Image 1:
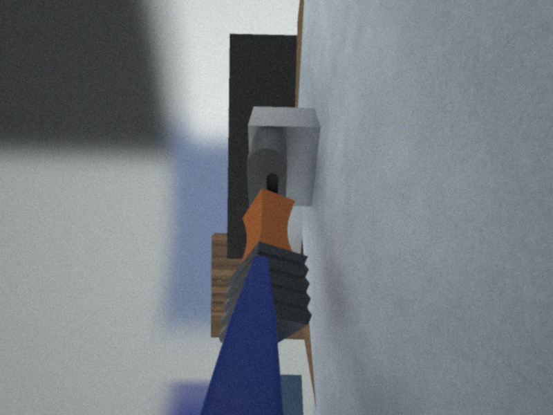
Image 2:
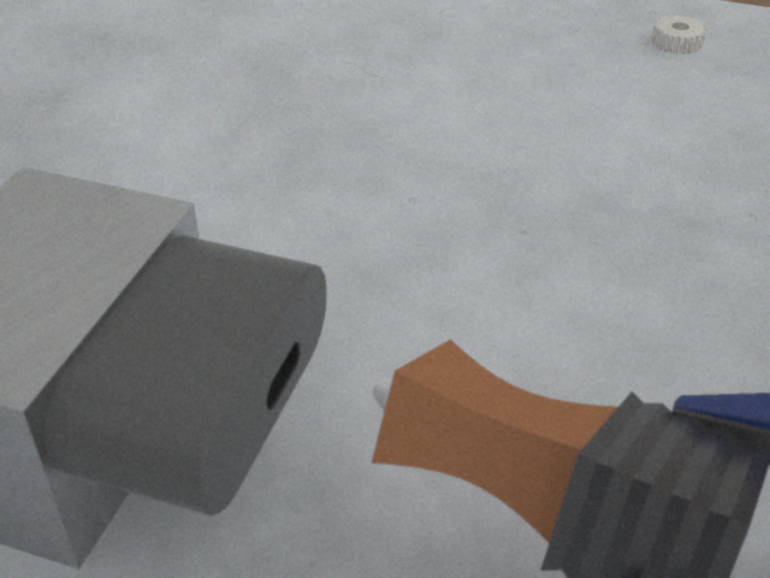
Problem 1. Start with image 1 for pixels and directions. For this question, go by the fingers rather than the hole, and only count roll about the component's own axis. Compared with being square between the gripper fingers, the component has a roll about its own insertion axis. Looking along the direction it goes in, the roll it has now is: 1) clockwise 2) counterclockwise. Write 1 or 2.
1

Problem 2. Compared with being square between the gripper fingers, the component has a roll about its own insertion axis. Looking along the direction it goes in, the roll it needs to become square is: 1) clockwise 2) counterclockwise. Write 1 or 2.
2

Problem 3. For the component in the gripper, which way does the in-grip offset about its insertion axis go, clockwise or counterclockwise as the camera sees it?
clockwise

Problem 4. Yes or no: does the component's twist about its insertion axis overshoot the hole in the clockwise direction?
Yes

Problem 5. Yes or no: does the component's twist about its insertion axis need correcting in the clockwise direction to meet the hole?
No

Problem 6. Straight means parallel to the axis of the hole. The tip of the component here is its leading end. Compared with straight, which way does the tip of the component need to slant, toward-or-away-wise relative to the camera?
Away from the camera

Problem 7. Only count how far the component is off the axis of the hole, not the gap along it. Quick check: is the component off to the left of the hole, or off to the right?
It's off to the left.

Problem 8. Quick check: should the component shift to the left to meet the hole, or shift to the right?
It should shift to the right.

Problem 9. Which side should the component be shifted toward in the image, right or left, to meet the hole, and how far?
Right, 1.9 mm

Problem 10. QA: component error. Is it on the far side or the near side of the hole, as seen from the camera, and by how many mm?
Near side, 2.5 mm
